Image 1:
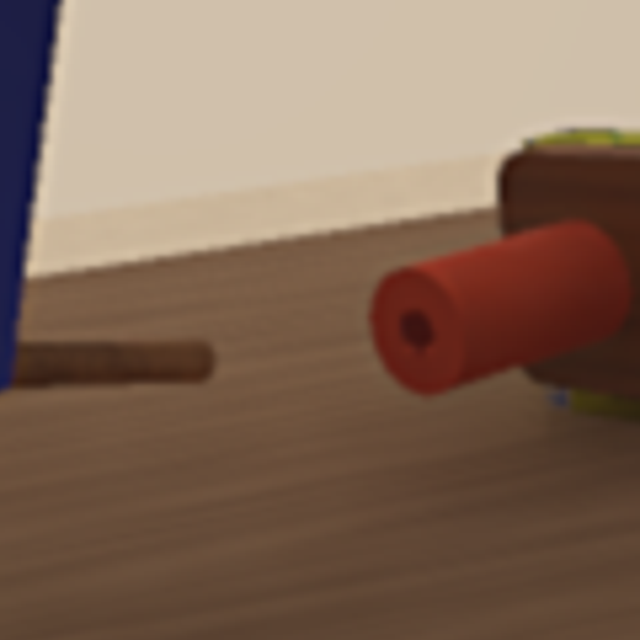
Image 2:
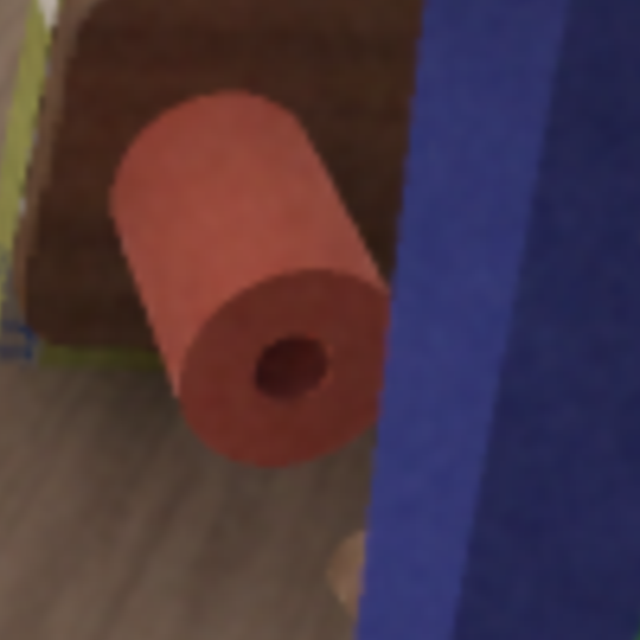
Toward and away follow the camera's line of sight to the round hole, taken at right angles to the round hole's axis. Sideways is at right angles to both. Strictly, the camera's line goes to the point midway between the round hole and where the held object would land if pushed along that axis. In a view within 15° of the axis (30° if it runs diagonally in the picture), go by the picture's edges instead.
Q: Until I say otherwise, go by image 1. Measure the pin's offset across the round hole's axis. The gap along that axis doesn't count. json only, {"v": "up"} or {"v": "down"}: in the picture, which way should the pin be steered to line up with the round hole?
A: {"v": "down"}
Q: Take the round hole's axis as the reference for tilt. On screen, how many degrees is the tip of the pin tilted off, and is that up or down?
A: 11°, down
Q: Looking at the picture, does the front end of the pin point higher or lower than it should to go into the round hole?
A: lower
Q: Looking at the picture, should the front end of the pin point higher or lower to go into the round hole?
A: higher
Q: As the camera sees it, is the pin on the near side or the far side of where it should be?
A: the far side
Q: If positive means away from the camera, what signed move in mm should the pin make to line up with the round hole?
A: -2 mm
